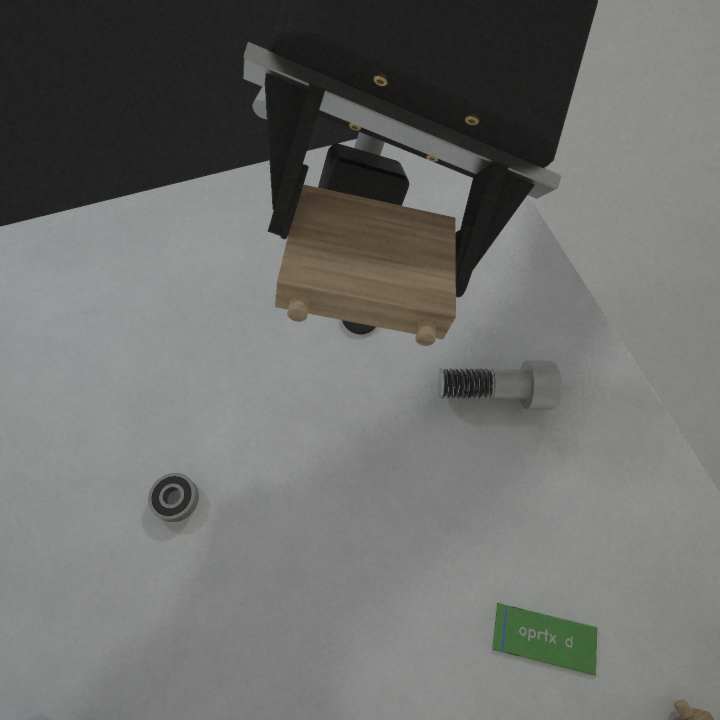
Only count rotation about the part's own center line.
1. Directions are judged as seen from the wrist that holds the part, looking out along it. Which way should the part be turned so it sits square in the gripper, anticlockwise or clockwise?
Anticlockwise
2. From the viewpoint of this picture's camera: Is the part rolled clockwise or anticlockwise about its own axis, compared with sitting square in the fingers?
Anticlockwise
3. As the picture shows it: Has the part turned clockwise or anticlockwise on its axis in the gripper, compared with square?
Anticlockwise
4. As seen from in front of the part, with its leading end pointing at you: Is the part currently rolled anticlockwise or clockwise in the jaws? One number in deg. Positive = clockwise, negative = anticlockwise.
-10
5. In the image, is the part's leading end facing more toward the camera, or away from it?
Toward
